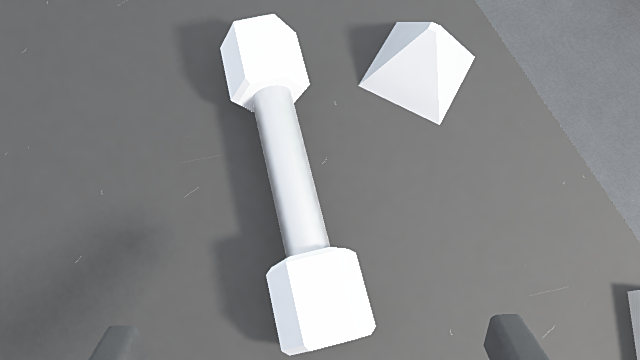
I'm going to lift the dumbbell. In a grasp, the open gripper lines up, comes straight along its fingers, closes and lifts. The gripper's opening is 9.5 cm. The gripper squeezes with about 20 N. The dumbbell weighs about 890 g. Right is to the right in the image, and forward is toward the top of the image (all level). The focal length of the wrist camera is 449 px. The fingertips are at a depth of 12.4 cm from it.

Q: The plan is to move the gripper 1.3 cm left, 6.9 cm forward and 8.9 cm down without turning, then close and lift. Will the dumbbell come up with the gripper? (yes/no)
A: no
